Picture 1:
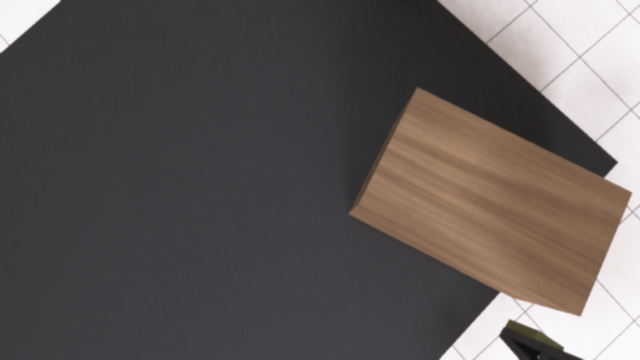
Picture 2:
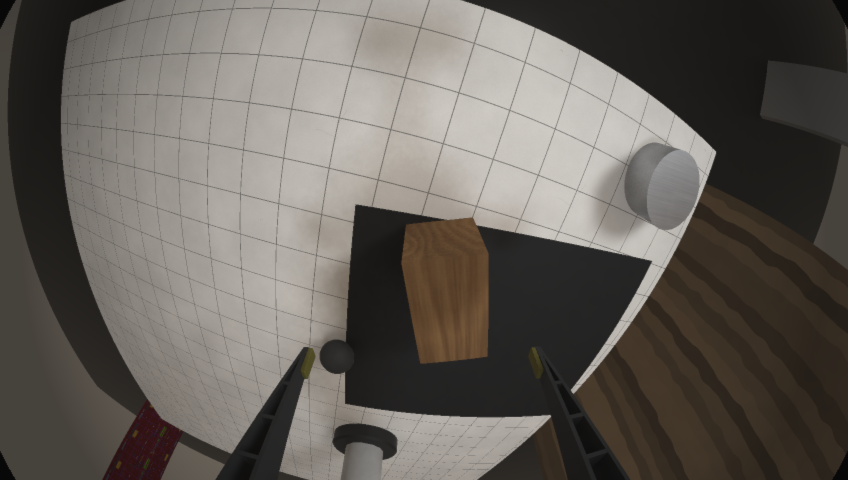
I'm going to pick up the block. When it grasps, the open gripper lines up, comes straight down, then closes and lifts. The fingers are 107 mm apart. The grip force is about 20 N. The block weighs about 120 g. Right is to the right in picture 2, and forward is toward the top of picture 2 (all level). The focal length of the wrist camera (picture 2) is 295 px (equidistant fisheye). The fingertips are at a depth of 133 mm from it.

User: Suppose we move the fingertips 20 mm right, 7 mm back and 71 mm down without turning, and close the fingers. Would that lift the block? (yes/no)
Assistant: yes
